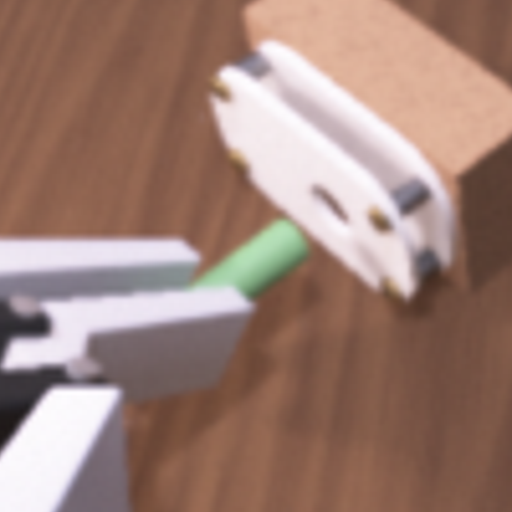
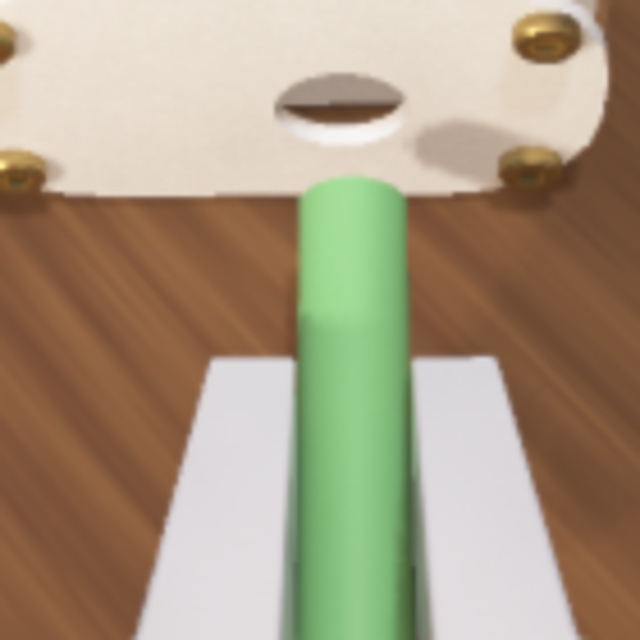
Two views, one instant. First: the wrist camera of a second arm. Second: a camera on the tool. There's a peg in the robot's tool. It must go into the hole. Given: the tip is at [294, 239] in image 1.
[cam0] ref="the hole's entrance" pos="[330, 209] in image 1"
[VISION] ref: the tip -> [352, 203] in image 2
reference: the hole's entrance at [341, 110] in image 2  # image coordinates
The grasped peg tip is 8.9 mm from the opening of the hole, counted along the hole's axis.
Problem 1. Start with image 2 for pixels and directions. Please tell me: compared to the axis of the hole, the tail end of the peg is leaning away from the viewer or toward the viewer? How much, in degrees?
0°
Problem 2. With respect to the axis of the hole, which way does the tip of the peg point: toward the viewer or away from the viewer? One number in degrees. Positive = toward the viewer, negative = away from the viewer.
0
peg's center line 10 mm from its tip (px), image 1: [250, 272]
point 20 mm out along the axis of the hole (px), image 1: [242, 274]
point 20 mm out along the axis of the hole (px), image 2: [342, 332]
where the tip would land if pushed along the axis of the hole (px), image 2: [351, 107]
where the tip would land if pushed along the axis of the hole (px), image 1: [333, 210]
